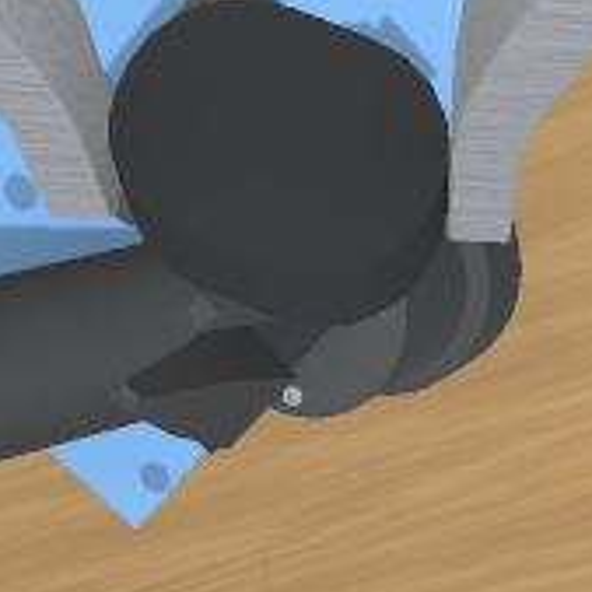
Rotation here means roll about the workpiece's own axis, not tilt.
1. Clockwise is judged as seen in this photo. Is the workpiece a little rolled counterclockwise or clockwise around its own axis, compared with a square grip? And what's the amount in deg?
19.9° clockwise

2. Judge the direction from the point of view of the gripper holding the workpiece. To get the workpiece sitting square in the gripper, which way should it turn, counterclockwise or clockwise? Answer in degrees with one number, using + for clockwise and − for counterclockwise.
-19.9

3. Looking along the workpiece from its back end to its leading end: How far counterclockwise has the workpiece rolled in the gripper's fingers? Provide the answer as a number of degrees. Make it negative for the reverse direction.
-19.9

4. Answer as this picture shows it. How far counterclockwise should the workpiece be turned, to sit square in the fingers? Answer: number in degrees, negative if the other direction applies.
+19.9

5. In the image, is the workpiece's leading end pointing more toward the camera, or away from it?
Away
